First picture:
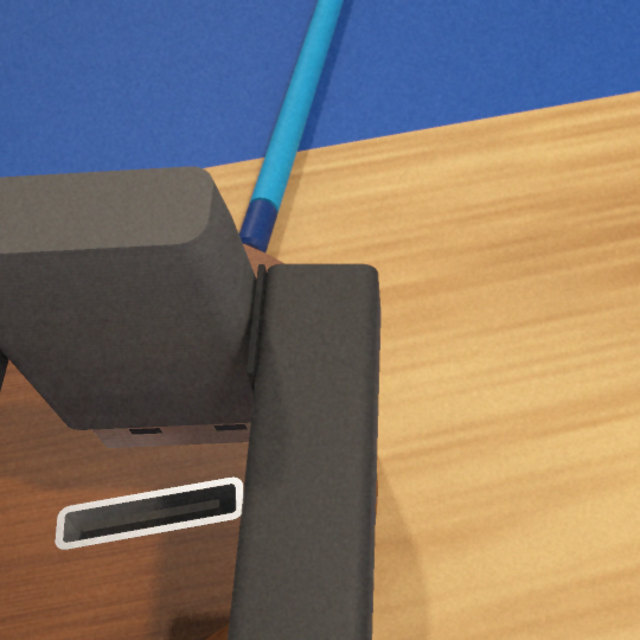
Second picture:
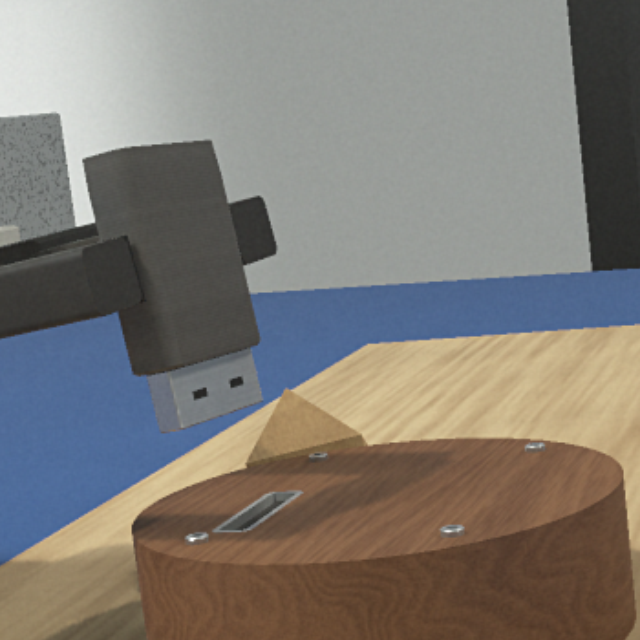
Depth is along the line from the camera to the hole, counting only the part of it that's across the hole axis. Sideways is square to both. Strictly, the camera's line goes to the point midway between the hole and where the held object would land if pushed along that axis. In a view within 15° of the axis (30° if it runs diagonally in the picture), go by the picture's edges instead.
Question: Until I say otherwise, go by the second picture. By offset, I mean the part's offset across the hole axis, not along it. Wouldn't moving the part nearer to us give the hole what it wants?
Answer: No
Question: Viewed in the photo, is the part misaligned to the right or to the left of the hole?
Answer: Left
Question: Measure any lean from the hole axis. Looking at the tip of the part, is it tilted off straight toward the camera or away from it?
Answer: Toward
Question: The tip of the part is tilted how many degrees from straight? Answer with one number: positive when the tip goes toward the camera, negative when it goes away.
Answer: +6°
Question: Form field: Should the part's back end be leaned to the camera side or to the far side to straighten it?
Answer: The back end should be leaned 6° to the camera side.
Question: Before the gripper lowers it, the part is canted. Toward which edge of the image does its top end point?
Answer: Left
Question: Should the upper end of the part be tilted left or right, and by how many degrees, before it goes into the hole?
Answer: Right, 6 degrees
